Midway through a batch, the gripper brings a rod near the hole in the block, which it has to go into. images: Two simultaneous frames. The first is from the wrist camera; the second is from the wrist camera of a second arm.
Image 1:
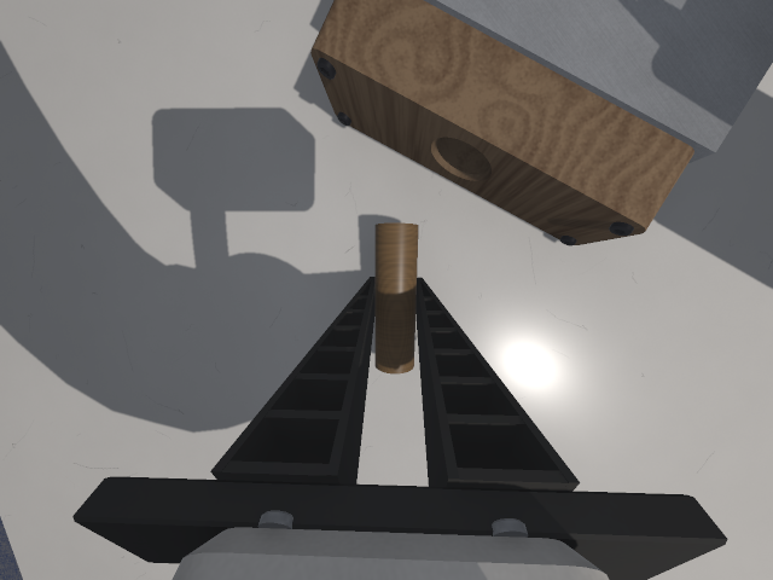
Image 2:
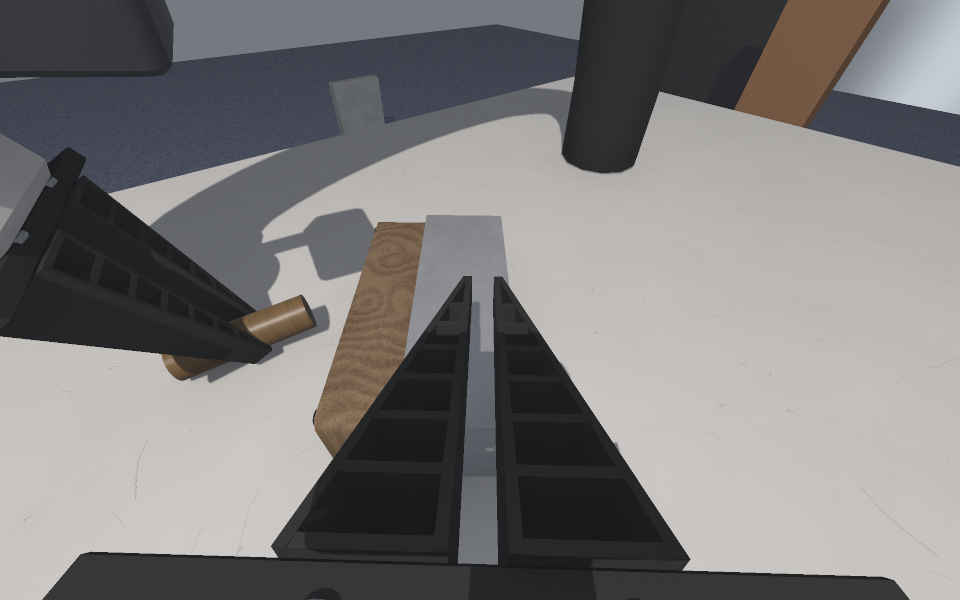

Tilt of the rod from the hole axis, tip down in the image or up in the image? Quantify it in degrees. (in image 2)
23.8 degrees up
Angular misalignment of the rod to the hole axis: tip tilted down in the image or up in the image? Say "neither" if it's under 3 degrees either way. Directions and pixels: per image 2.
Up
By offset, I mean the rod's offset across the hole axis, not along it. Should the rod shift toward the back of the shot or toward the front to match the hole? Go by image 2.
Toward the front
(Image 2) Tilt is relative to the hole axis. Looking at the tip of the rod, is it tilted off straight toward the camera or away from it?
Away
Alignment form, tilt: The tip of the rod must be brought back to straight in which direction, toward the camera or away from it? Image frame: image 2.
The tip must be brought back 14.9° toward the camera.
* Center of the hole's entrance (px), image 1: x=460, y=161
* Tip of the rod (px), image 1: x=396, y=225
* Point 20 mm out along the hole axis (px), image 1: x=434, y=209
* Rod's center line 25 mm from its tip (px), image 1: x=395, y=286
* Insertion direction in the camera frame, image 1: [0.47, -0.88, -0.09]
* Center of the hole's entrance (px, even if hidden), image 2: x=364, y=318
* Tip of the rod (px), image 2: x=308, y=310
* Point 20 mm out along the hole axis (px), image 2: x=321, y=318
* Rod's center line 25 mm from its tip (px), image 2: x=257, y=331
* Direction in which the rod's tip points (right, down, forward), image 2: [0.88, -0.39, 0.27]
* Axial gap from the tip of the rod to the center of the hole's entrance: 30.8 mm
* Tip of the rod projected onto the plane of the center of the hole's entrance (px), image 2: x=370, y=311
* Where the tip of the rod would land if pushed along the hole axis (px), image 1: x=433, y=154
